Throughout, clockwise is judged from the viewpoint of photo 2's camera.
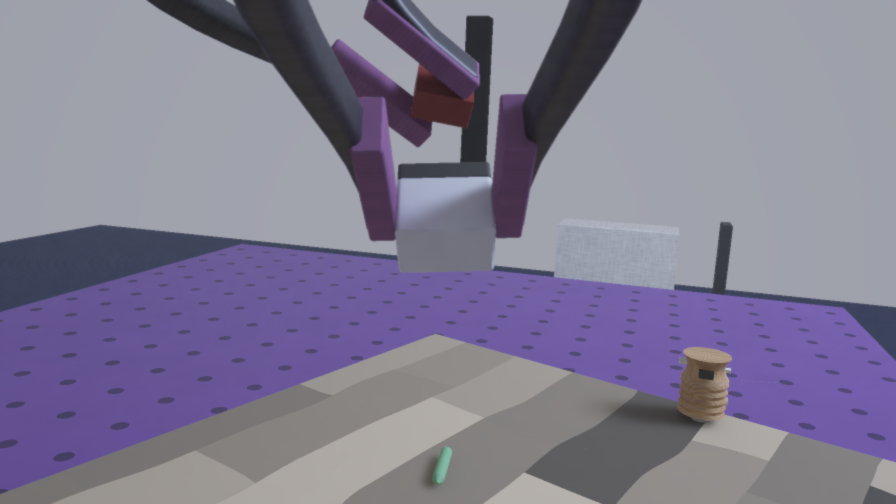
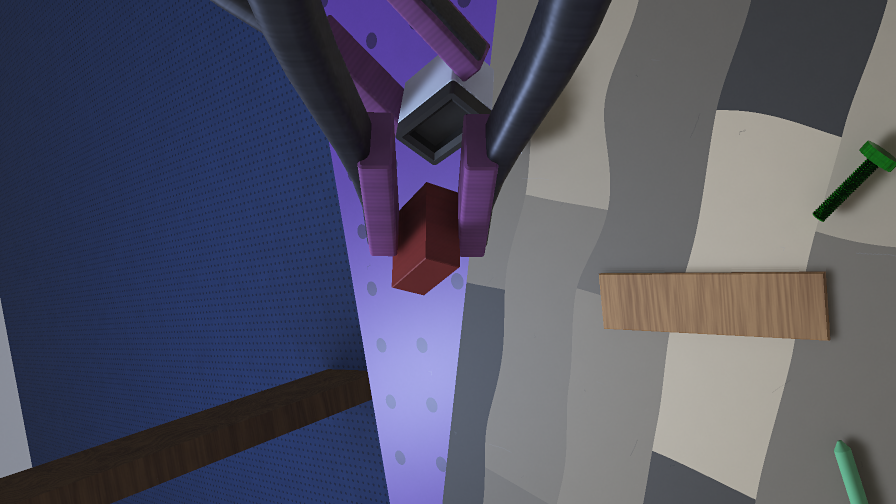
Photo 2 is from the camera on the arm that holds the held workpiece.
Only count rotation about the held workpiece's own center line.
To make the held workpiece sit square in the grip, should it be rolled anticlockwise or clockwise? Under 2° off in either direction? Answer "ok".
Anticlockwise
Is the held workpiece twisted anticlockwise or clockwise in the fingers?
Clockwise
